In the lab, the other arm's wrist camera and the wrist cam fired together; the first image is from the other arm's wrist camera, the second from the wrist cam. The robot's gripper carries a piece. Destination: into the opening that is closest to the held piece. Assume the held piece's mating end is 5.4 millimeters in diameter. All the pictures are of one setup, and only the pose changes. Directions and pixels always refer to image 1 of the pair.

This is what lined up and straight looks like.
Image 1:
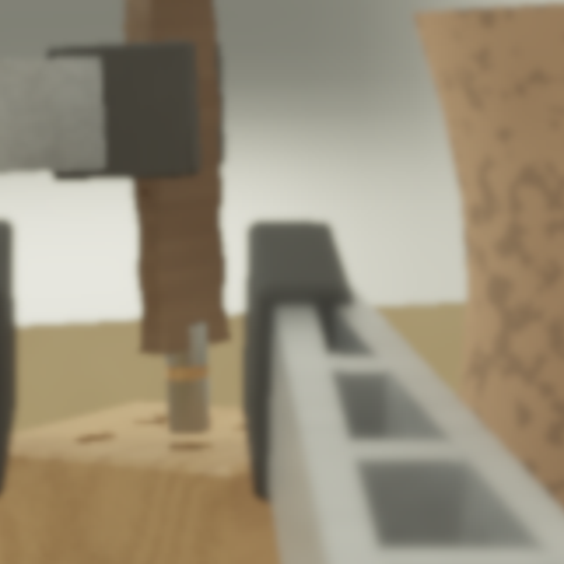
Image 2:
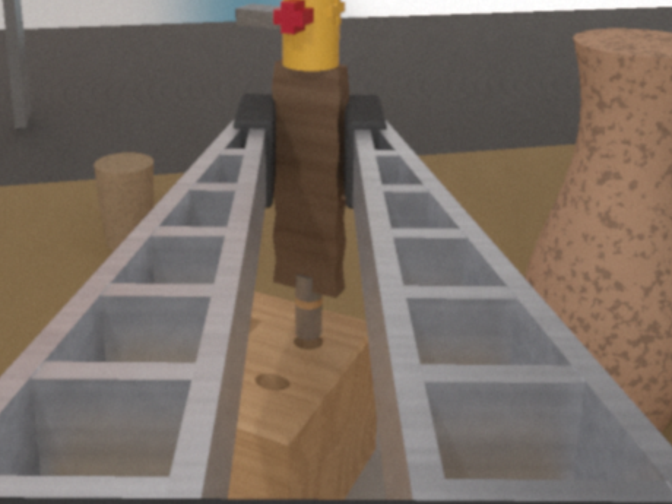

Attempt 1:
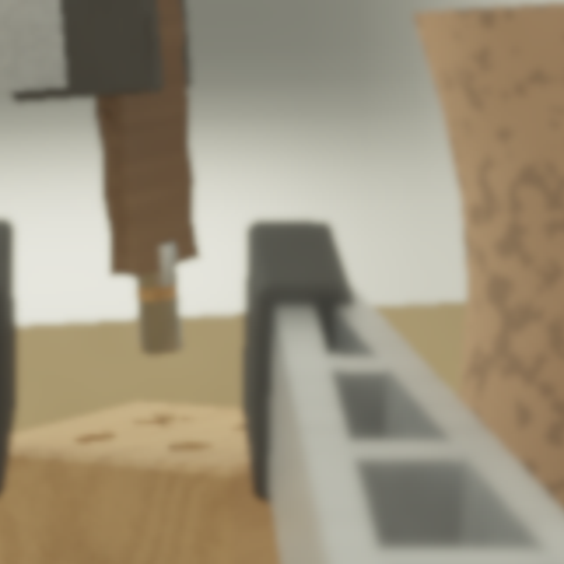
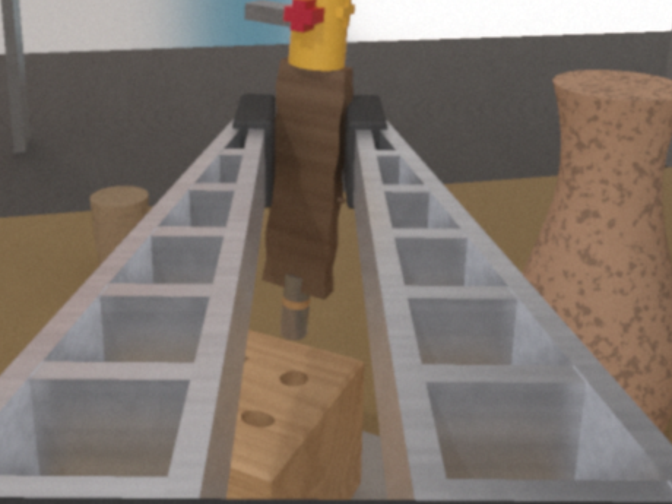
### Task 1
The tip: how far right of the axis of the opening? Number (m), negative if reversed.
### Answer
-0.003
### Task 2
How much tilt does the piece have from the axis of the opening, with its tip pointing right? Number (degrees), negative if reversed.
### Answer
1.7
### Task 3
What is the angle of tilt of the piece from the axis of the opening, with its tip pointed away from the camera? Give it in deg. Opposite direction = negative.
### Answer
4.0
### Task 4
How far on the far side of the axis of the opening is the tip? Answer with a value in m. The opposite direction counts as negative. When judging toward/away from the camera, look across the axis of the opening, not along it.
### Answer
0.001
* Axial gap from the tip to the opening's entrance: 0.012 m

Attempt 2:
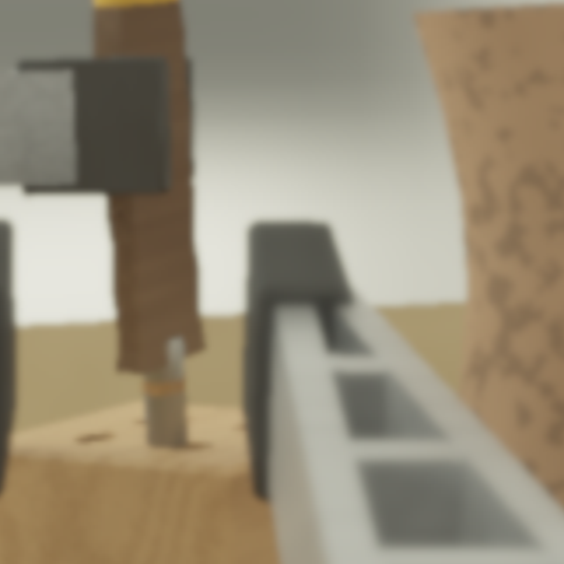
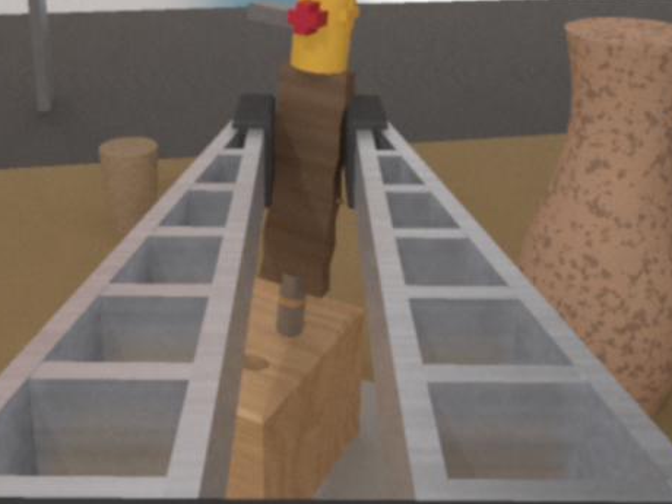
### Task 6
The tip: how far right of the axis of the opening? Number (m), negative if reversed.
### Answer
-0.003
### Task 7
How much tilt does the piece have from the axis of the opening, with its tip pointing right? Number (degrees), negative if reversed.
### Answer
1.2
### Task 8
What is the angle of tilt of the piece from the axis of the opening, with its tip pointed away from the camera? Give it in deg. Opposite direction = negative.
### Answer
5.5
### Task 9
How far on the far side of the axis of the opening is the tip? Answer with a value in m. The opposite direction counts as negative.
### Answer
0.001
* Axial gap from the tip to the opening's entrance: 0.000 m

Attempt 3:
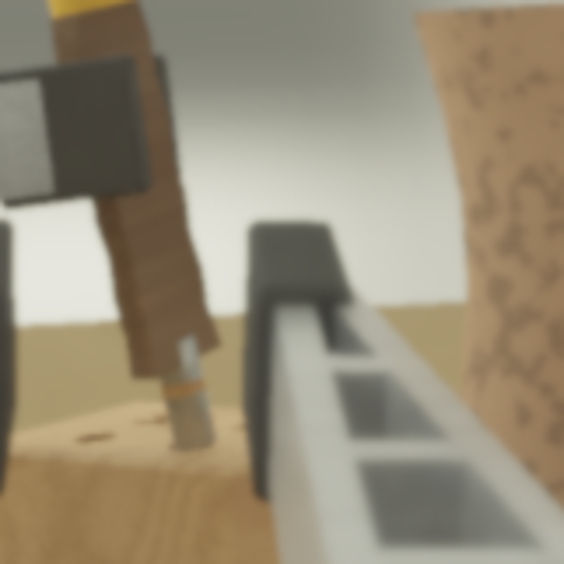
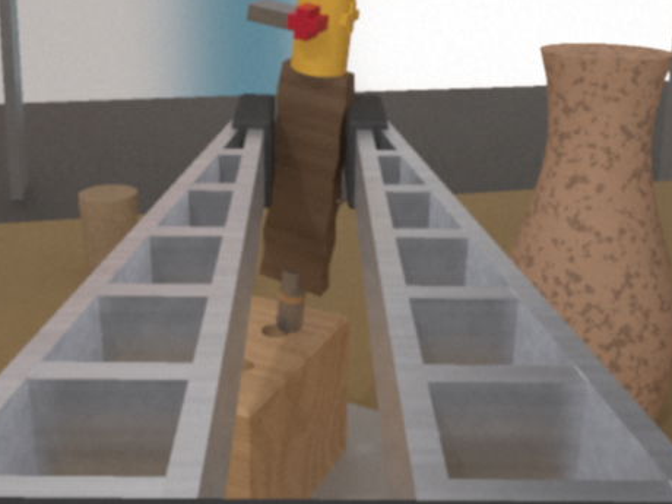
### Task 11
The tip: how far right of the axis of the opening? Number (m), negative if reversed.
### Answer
0.001
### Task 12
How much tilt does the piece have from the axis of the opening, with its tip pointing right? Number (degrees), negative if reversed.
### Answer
10.2
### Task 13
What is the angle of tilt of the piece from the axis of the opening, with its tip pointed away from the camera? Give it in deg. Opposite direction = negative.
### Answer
4.0
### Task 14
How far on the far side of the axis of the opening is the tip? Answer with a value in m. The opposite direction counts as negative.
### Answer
-0.003
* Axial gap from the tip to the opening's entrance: 0.001 m

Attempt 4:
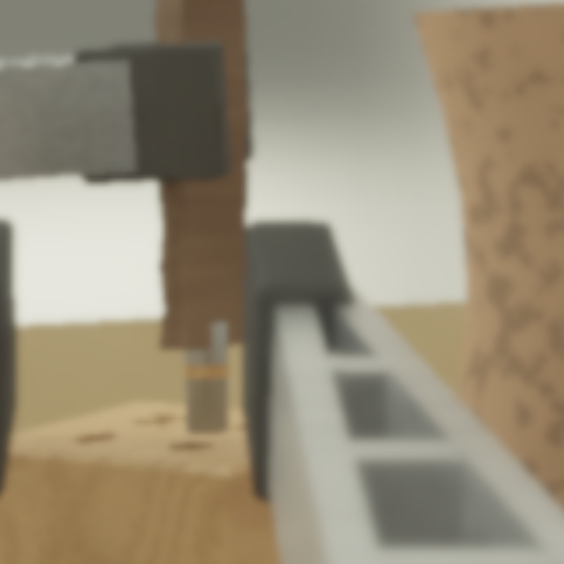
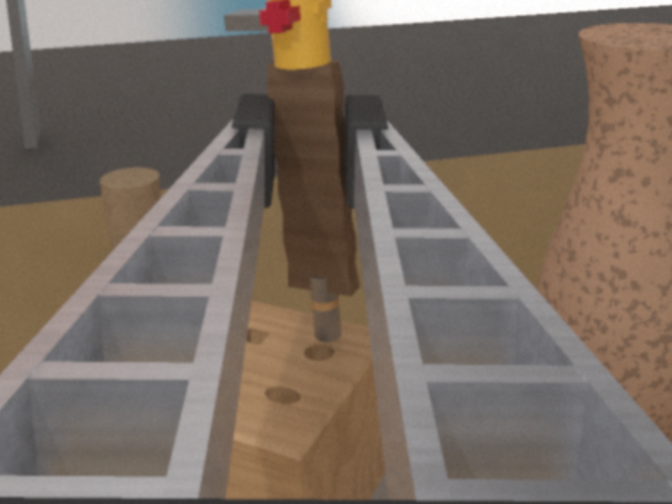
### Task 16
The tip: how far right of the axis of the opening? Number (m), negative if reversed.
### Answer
0.002
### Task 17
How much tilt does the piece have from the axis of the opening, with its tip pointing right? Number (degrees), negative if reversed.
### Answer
-1.8
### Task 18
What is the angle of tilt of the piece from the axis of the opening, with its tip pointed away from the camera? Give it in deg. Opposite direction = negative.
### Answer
-3.2
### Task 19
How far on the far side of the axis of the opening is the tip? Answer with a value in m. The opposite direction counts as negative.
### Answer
-0.002
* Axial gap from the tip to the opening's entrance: 0.002 m
